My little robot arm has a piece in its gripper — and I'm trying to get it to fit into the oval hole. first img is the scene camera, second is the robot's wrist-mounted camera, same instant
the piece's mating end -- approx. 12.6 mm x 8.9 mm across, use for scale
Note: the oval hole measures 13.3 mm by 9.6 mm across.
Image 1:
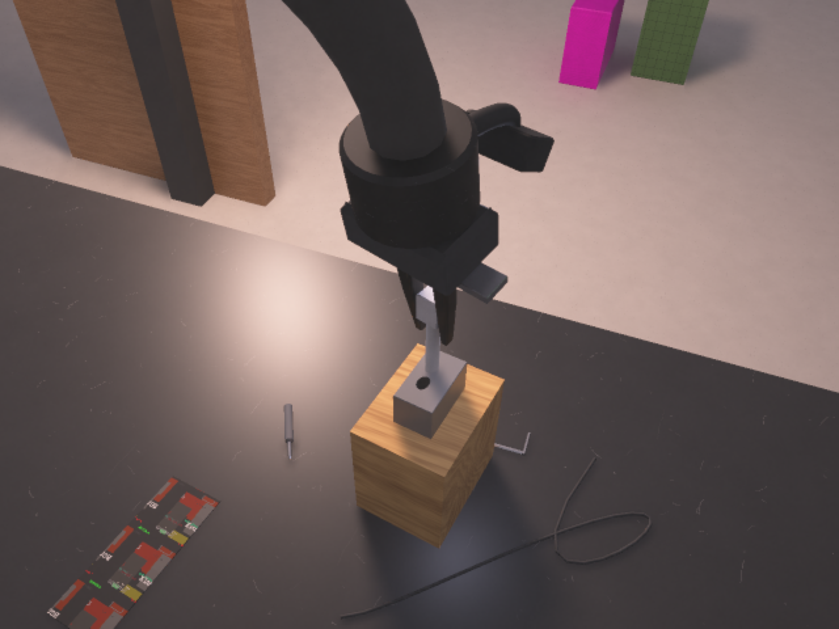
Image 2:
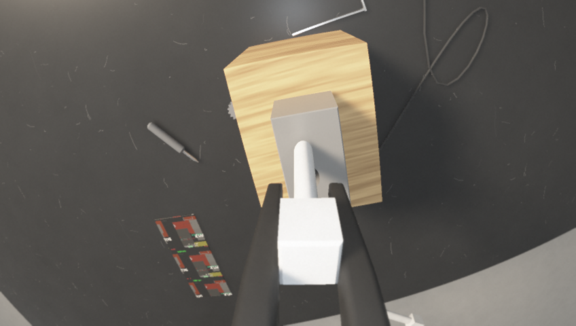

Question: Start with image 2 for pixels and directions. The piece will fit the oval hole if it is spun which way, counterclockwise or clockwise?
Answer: counterclockwise
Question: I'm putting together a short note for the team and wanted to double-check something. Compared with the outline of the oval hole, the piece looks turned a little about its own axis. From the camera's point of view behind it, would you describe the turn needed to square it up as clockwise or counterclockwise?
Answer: Counterclockwise
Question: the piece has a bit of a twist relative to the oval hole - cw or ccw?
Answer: cw
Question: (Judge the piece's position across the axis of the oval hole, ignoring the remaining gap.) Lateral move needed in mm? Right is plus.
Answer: 2.5 mm
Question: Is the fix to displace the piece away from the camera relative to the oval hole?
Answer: Yes
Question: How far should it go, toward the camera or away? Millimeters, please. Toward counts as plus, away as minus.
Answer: -15.1 mm
